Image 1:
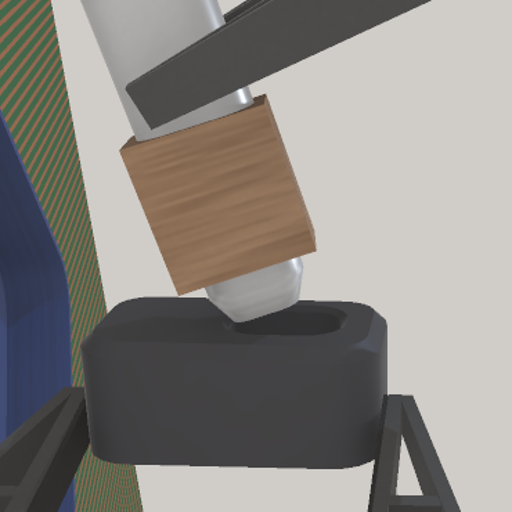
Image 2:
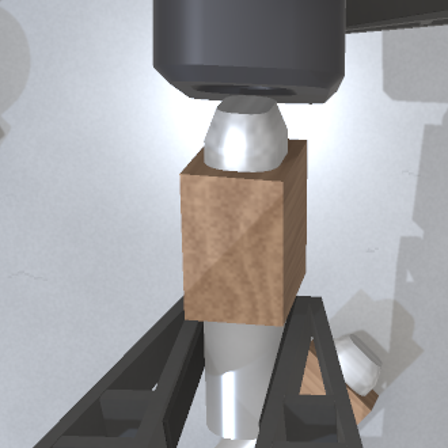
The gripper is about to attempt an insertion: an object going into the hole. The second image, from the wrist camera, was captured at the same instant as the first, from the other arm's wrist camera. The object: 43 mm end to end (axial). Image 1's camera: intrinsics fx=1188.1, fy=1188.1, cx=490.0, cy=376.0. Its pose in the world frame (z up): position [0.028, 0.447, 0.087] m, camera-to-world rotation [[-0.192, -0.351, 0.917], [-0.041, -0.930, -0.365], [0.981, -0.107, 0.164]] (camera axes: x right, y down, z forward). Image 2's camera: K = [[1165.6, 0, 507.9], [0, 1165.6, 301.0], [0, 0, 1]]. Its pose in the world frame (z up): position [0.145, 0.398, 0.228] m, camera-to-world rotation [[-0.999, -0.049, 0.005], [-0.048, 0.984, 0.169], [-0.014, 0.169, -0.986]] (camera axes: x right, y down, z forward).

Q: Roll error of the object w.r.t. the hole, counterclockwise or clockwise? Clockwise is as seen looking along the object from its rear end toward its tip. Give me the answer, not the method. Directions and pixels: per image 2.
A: counterclockwise
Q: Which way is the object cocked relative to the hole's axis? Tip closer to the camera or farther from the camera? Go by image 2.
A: closer
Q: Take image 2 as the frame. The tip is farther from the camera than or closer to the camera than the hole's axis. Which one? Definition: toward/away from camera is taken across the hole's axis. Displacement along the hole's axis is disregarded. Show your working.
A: Image 2: tip at (246, 104), hole at (245, 90)
Image 1: tip at (266, 308), hole at (285, 319)
Let g be the gap along the axis, d the offset away from image 2's camera, and s the offset to the right in image 2
s ≈ 0.2 mm
In image 2 it looks 1.7 mm out along the axis: 1.0 g + 0.07 d = 1.7
In image 1 it looks -2.4 mm across the axis (right is positive): -0.98 d - 0.21 s = -2.4
Solving: g = 1.5 mm, d = 2.4 mm
Answer: farther
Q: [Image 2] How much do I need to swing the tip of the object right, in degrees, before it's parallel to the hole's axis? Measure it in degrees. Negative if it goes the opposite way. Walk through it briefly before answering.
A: Tip at (246, 104)
30 mm back along its center line: (249, 327)
If it were straight, that would be at (245, 348)
The difference has a component of 4.1 px right
At about 8.01 px/mm, that's 4.1 / 8.01 = 0.5 mm
Its rear end leans asin(0.5 / 30) = 1° that way, so its tip points left
Answer: 1
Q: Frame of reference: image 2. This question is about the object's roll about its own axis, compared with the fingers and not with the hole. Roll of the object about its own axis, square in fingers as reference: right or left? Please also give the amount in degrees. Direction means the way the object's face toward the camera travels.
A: 0°
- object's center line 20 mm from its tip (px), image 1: (211, 161)
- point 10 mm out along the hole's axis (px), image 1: (283, 245)
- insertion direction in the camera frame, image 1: [-0.03, 0.93, 0.37]
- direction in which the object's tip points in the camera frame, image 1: [0.28, 0.89, 0.36]
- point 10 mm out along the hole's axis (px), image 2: (244, 174)
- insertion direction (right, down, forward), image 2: [0.03, -0.99, -0.10]
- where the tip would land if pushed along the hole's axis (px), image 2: (246, 91)
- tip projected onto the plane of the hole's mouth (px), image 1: (267, 319)
